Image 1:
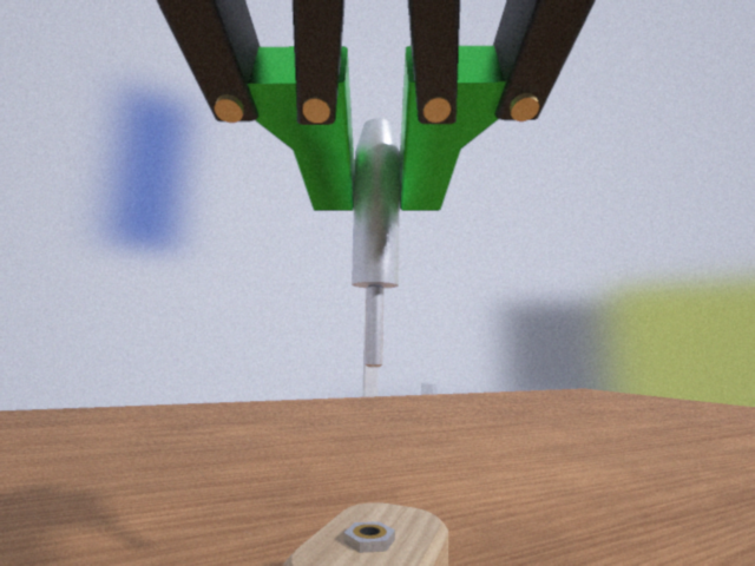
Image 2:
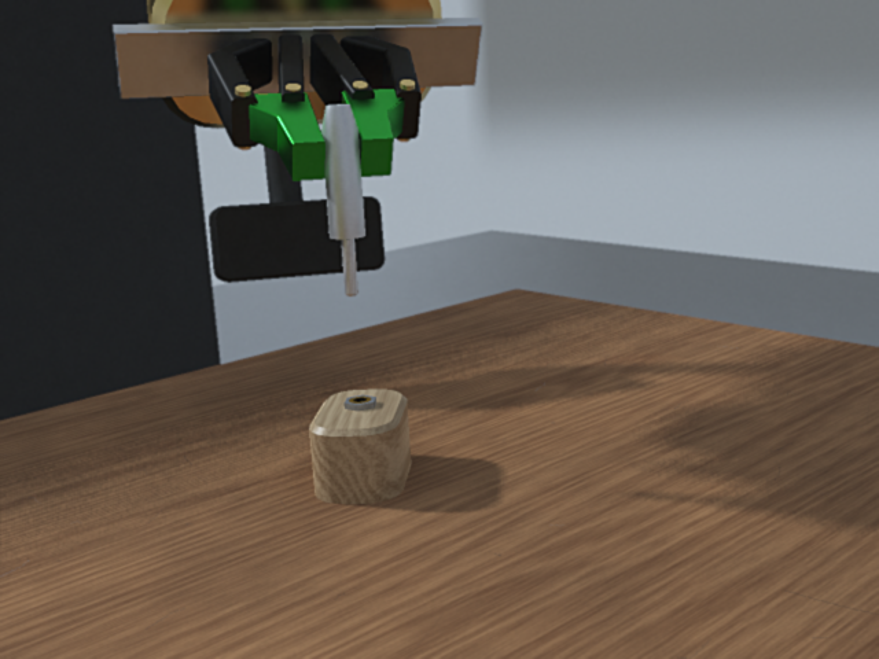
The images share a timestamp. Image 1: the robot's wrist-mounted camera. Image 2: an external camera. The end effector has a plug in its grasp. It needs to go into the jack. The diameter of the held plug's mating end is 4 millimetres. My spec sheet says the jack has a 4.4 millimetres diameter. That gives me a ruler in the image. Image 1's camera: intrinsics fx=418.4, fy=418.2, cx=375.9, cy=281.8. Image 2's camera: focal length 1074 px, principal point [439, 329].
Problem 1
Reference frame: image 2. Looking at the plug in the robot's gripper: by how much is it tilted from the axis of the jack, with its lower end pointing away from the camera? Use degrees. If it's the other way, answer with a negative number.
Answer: 0

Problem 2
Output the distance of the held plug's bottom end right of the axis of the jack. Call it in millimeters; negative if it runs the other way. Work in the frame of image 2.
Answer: -0.1

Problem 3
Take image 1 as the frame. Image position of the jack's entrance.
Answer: [369, 531]

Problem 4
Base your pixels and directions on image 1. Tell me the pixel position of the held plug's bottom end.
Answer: [373, 366]

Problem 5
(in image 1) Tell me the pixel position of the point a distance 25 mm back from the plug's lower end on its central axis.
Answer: [375, 254]

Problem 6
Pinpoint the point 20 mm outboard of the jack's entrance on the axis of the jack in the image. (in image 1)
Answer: [371, 430]

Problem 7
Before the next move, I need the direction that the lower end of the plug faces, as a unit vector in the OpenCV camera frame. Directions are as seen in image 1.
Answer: [-0.02, 0.99, -0.15]

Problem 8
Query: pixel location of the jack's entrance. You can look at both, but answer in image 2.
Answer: [360, 399]

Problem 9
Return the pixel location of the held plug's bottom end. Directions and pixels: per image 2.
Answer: [351, 295]

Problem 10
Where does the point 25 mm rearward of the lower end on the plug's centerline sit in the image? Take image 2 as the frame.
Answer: [345, 213]

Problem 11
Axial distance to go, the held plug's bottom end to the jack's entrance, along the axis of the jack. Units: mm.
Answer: 33.2 mm

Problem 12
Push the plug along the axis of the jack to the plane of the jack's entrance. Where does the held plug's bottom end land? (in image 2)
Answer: [359, 399]

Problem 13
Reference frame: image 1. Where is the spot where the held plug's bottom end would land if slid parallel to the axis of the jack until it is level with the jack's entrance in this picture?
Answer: [370, 531]

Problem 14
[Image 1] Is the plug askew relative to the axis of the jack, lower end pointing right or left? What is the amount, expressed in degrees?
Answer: 0°

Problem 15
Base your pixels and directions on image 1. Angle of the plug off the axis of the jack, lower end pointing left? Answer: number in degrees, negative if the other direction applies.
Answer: 0
